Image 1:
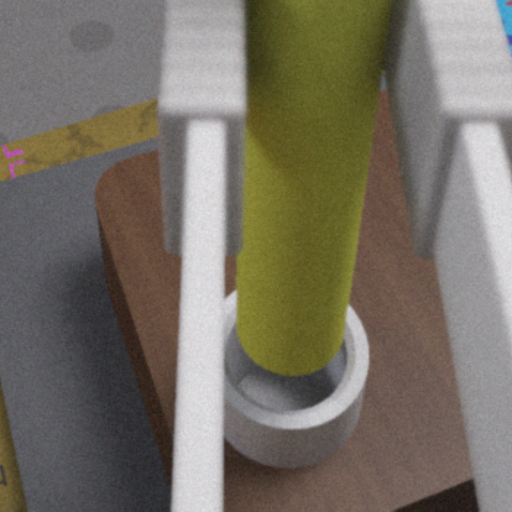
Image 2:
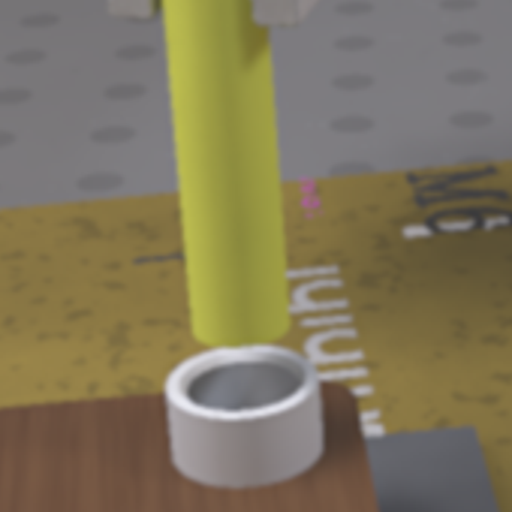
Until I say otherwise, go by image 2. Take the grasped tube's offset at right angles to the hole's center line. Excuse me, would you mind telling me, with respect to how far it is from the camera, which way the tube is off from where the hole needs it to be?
Too far from the camera
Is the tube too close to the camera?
No.
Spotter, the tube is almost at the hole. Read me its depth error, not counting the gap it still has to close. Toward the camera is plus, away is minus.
-1.4 mm
